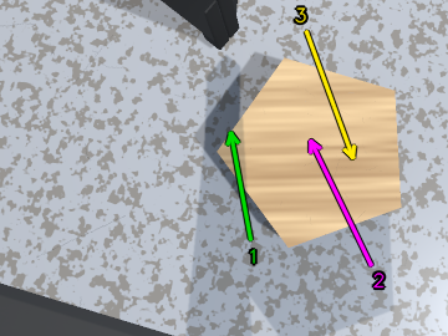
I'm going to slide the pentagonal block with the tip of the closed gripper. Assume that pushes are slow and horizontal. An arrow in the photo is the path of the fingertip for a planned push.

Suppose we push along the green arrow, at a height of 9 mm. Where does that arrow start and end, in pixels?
From (250, 239) to (231, 133)

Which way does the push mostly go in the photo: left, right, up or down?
up

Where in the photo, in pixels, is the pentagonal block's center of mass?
(314, 151)

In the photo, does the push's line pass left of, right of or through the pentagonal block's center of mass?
Left of it

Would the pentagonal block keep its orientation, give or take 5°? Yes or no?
No
